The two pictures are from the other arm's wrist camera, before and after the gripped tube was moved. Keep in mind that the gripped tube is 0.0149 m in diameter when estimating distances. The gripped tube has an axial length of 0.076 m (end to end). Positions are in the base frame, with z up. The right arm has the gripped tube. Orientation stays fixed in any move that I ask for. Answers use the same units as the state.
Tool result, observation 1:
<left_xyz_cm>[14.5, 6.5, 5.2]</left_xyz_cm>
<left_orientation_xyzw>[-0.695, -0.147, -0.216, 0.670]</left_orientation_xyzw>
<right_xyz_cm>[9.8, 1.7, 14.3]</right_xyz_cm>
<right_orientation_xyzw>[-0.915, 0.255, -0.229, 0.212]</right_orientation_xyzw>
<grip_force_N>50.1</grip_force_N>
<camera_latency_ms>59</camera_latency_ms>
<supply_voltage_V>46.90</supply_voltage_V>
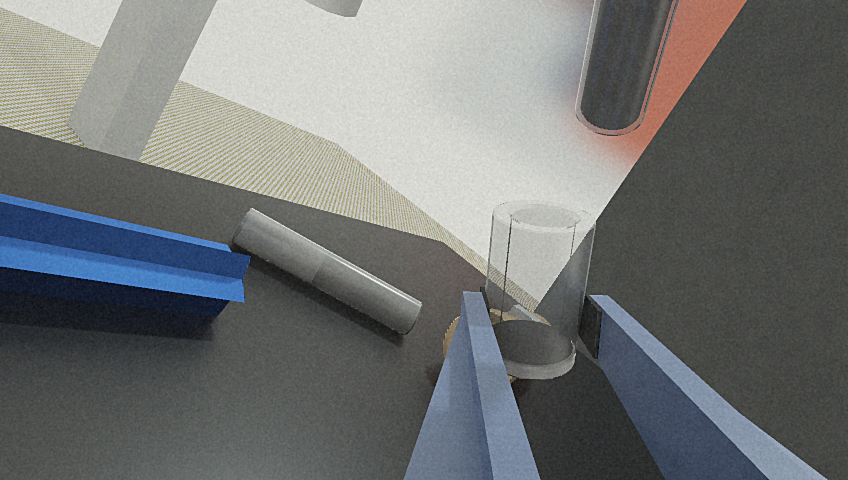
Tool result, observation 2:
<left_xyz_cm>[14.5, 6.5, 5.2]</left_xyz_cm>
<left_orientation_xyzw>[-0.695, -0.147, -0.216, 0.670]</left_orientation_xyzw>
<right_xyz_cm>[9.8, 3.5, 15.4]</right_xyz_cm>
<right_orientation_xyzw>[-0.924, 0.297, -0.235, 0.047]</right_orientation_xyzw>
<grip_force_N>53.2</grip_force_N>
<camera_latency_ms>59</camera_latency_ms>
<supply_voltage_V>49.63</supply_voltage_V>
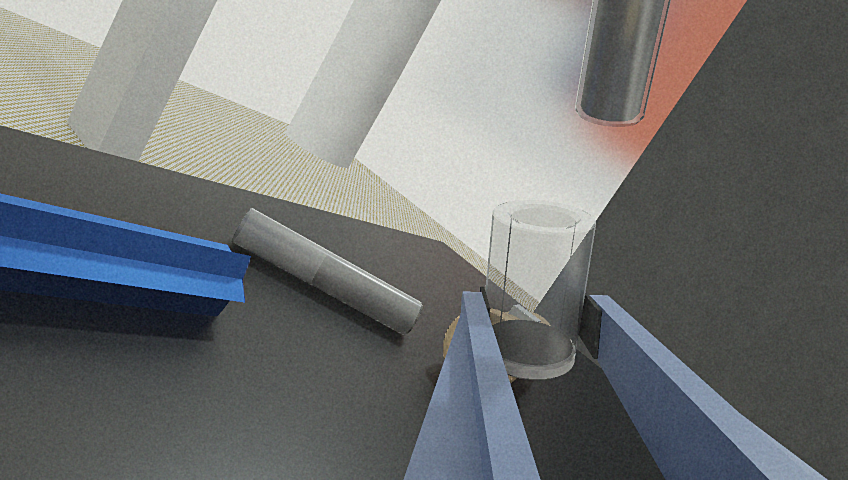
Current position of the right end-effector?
[9.8, 3.5, 15.4]
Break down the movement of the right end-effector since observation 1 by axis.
[0.0, 1.8, 1.1]
